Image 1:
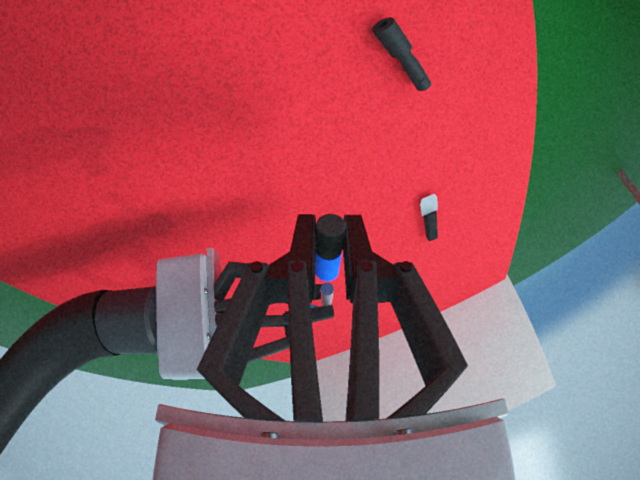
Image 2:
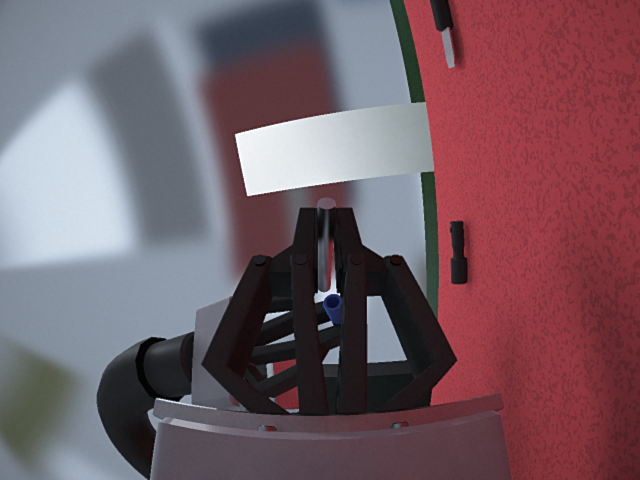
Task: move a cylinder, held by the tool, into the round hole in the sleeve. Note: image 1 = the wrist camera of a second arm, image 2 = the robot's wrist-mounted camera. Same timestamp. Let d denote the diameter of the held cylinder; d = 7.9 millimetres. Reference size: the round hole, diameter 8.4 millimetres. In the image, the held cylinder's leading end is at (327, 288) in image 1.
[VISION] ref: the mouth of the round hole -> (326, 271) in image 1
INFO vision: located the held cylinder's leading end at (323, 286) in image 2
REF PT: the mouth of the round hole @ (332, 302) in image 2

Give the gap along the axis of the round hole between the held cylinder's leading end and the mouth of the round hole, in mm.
18.6 mm
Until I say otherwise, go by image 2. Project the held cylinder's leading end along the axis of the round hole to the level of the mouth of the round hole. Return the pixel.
(330, 301)
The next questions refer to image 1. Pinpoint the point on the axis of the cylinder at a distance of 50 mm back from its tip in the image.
(326, 302)
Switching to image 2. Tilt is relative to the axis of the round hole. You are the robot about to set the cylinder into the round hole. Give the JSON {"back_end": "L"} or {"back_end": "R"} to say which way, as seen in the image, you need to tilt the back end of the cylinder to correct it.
{"back_end": "L"}
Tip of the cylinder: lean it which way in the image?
Right
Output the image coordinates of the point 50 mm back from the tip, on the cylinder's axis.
(326, 222)
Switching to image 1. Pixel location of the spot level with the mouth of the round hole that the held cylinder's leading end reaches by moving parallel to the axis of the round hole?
(329, 273)
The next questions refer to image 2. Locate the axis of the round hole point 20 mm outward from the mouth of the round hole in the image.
(325, 286)
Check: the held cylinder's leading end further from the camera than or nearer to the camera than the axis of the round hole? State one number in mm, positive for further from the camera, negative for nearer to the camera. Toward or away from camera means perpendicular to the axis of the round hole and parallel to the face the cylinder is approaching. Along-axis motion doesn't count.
1.3
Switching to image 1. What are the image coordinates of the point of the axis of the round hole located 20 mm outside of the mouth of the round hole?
(325, 288)
